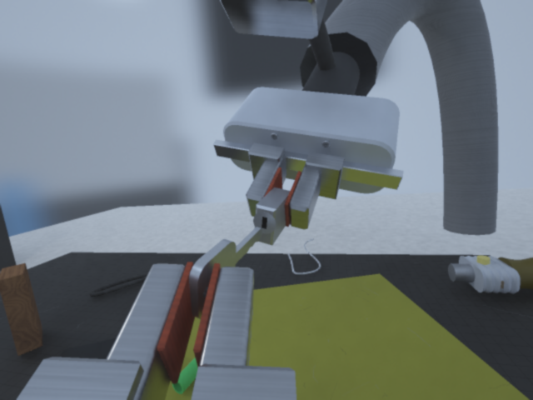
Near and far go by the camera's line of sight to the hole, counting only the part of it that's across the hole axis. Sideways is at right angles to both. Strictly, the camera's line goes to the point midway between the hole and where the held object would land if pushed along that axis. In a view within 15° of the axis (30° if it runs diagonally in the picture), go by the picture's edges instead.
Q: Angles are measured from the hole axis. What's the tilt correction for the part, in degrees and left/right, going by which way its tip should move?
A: 3° left
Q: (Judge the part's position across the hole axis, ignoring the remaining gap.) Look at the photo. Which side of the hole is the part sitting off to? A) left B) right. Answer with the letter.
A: B
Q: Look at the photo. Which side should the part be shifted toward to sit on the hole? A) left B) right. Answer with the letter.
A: A
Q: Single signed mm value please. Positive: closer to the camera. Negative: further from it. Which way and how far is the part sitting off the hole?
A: -1.2
